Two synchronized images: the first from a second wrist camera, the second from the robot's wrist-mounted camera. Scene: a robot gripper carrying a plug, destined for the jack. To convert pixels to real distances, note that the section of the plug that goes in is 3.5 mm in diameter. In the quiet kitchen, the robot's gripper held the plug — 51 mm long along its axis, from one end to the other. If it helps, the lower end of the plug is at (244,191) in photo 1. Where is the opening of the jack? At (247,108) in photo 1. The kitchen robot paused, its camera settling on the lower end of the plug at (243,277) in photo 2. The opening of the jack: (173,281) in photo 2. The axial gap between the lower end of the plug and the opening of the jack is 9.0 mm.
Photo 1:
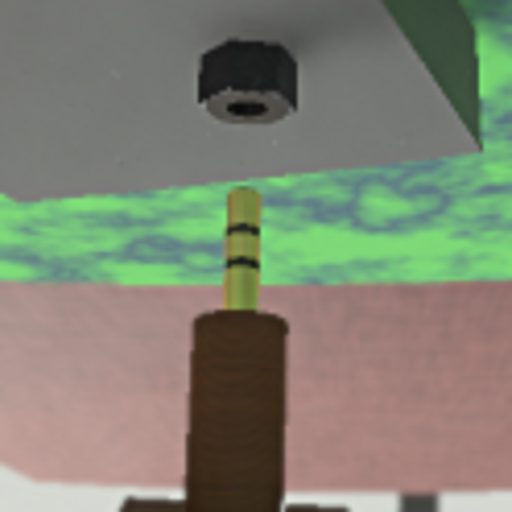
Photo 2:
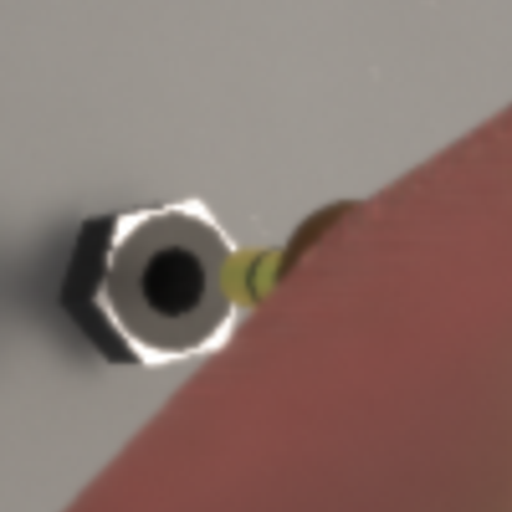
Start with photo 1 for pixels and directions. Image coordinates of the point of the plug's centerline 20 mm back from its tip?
(238,382)

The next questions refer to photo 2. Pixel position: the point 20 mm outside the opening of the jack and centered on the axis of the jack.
(332,279)

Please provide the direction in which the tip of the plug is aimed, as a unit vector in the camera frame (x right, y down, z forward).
[-0.53, 0.07, 0.84]

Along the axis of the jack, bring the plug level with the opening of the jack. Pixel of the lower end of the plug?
(176,278)

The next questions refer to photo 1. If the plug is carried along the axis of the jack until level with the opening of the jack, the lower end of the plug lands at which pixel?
(247,109)

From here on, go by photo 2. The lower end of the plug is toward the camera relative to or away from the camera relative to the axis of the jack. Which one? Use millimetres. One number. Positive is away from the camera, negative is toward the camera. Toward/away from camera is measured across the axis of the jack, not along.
0.2

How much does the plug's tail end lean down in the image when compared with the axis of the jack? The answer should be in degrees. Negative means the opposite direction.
2.3

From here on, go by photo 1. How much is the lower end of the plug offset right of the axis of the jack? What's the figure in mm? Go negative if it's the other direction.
0.0
